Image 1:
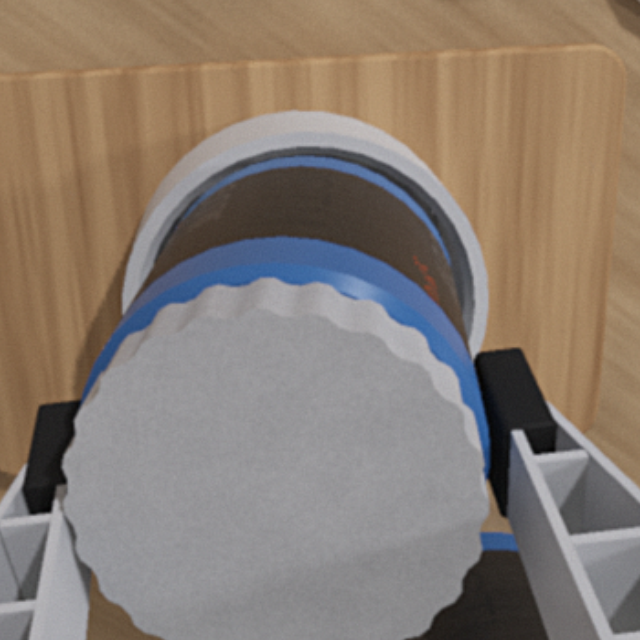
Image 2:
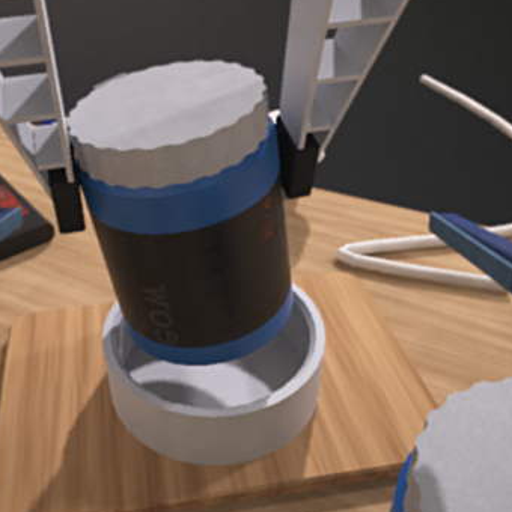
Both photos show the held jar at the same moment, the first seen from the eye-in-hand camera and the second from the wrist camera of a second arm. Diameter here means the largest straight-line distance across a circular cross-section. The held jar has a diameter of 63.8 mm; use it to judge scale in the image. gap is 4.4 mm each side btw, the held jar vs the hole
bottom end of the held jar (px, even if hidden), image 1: (306, 299)
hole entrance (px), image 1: (306, 315)
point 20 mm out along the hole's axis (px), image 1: (313, 350)
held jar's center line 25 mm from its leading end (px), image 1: (298, 344)
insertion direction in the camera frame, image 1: [-0.05, -0.38, 0.92]
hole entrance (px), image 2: (212, 326)
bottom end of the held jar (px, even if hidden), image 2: (208, 304)
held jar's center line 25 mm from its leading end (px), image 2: (197, 253)
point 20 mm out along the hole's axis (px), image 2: (210, 285)
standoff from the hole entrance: 5.8 mm
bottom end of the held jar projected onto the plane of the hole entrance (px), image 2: (208, 315)
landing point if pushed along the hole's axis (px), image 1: (304, 290)
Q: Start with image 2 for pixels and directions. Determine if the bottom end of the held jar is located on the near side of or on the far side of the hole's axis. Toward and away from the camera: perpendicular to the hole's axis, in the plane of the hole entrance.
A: far side
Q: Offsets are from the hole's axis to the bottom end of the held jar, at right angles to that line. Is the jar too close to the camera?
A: No.
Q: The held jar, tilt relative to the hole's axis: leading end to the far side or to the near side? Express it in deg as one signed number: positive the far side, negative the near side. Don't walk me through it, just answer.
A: 1
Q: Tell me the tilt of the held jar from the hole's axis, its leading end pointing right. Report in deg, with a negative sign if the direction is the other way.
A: 7
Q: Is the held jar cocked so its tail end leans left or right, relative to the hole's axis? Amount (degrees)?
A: 7° left
